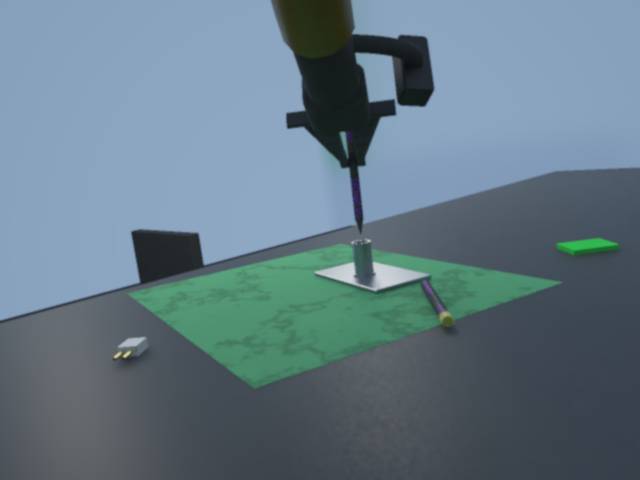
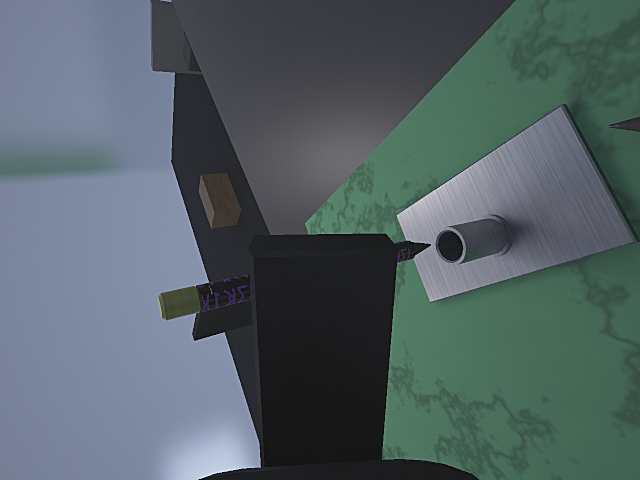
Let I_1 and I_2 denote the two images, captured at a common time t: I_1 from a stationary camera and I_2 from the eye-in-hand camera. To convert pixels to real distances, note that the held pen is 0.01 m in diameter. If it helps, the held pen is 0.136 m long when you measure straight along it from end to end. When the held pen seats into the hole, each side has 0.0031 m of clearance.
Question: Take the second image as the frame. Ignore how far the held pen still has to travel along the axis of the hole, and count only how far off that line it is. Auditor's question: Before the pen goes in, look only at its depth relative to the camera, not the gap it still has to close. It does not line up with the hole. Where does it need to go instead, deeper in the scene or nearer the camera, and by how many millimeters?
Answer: Nearer the camera, 5.8 mm

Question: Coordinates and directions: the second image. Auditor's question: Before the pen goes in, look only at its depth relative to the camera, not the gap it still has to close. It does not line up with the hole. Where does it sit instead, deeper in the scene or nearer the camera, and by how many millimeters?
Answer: Deeper in the scene, 5.8 mm

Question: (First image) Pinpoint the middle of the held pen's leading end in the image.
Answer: [360, 234]

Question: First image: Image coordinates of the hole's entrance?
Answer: [361, 241]

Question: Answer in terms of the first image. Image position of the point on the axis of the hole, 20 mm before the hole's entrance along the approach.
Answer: [359, 223]

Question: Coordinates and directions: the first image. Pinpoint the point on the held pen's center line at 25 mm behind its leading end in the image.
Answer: [358, 212]

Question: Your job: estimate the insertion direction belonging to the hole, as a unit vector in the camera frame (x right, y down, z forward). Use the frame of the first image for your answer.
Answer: [0.12, 0.98, 0.17]

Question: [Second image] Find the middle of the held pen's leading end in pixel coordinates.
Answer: [430, 244]

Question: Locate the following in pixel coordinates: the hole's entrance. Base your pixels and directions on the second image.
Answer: [448, 246]

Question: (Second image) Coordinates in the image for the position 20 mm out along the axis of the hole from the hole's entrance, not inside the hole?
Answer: [422, 253]

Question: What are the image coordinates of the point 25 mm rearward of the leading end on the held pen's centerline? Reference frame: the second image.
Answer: [396, 252]

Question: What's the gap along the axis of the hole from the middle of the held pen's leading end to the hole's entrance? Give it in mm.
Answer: 6.9 mm

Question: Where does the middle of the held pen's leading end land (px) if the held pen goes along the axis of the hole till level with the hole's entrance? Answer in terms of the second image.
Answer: [439, 242]

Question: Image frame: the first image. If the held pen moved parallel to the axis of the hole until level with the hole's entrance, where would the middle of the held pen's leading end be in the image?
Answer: [361, 240]

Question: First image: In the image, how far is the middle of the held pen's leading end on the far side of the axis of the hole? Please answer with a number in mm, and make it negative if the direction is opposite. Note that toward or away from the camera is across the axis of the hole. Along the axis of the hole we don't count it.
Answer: 6.6

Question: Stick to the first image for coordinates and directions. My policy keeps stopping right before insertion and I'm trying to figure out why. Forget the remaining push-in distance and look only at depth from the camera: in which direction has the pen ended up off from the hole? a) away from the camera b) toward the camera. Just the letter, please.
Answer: a
